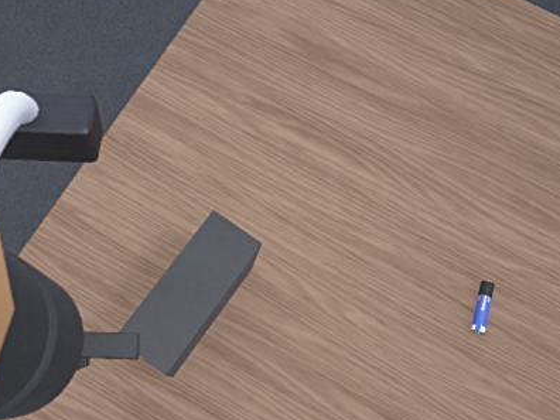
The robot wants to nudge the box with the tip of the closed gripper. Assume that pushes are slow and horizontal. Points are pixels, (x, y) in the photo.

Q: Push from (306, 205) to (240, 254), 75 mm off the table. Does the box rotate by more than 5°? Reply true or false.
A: false
